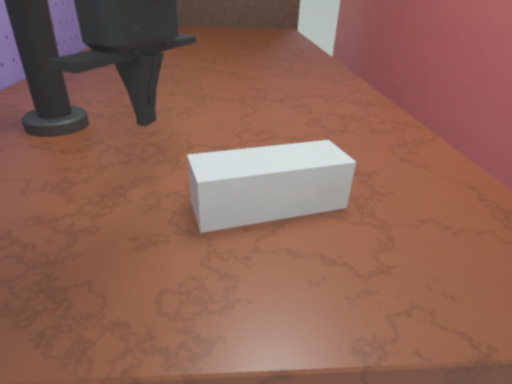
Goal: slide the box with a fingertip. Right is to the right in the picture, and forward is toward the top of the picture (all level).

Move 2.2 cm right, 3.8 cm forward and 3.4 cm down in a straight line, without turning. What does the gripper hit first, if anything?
Nothing
